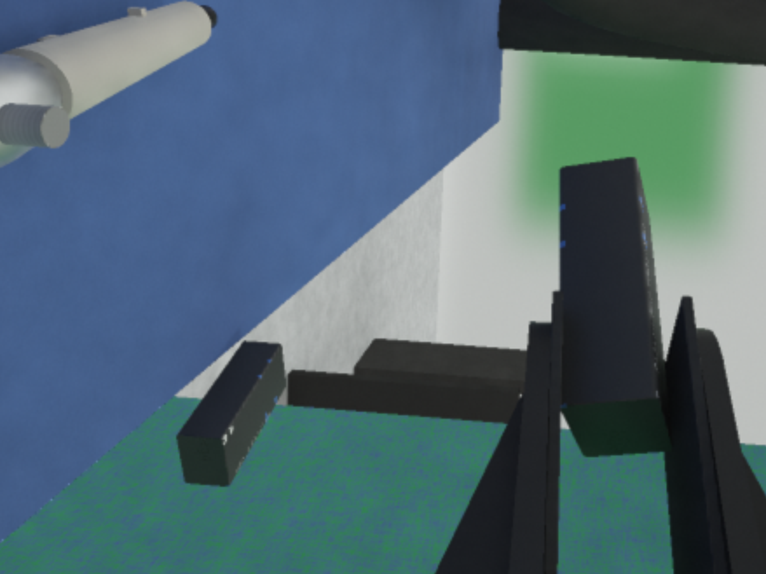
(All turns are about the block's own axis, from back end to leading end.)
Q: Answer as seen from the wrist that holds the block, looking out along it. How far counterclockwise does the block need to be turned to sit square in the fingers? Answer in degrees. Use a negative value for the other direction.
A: -14
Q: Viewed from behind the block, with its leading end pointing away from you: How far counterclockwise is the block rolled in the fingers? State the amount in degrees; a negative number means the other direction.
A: 14
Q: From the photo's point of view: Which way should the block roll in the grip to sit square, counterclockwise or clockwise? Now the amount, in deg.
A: Clockwise, 14°
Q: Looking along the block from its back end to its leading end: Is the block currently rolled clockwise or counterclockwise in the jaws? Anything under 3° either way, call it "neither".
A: Counterclockwise
